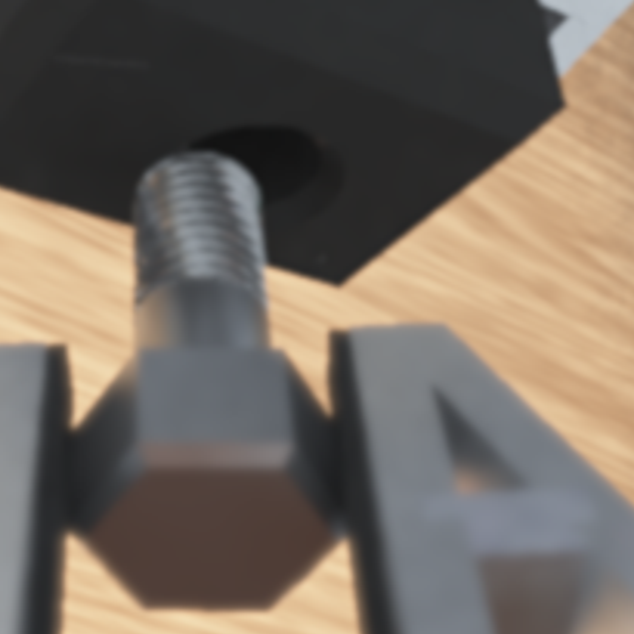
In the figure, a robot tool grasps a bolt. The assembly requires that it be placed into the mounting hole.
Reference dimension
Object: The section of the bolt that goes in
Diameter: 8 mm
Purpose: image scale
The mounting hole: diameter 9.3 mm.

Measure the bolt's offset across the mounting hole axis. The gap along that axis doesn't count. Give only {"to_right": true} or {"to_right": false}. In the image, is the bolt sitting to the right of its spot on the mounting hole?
{"to_right": false}
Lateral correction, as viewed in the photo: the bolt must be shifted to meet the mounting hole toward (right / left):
Right
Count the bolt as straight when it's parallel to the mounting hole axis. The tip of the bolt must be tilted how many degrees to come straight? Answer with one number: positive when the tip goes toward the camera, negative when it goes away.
+17.8°
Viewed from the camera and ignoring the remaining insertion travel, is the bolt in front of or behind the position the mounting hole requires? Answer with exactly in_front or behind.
in_front
